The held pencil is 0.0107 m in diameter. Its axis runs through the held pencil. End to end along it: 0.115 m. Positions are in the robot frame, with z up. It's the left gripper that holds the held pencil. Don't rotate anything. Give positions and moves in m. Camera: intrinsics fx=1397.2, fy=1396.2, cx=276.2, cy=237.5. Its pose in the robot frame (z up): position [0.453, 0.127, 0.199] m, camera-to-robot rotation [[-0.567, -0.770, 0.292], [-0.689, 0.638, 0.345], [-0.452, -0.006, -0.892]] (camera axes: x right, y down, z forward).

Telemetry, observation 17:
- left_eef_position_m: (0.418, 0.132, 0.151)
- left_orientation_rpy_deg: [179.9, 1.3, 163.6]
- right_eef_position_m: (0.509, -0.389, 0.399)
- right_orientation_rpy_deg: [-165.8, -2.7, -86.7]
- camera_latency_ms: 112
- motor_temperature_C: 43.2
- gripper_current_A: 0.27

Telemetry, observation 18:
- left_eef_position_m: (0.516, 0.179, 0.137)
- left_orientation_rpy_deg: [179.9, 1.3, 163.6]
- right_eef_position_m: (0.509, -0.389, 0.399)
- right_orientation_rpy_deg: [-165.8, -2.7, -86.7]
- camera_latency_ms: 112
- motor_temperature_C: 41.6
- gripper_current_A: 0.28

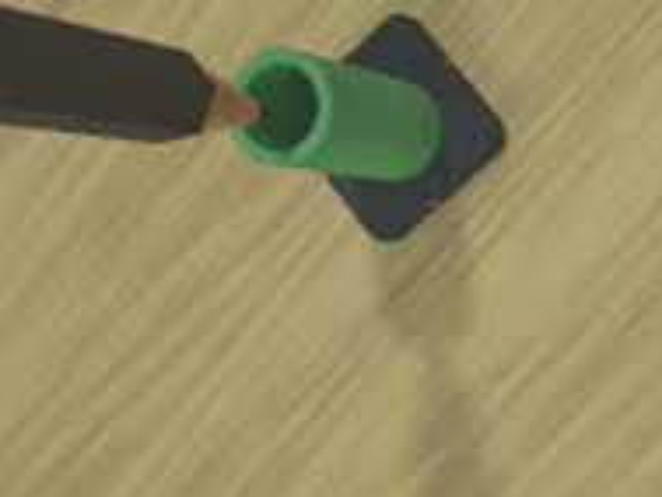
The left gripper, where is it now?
(0.516, 0.179, 0.137)

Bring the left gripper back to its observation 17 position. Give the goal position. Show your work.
Now at (0.516, 0.179, 0.137)
Move by (-0.098, -0.047, 0.014)
x: 0.516 - 0.098 = 0.418
y: 0.179 - 0.047 = 0.132
z: 0.137 + 0.014 = 0.151
Answer: (0.418, 0.132, 0.151)
